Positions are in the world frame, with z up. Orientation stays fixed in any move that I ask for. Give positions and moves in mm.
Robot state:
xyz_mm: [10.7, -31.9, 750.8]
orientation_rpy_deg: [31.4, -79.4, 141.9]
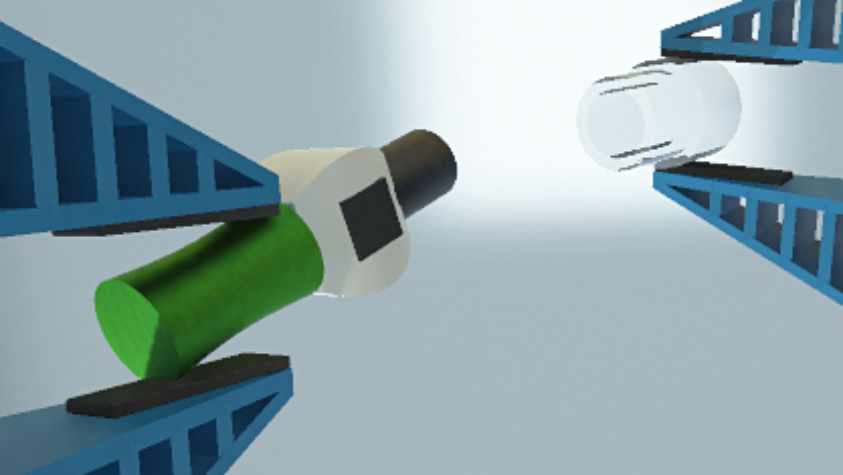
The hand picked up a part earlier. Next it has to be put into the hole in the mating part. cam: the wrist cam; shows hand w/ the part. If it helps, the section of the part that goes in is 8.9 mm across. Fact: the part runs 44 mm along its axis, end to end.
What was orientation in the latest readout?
[31.4, -79.4, 141.9]
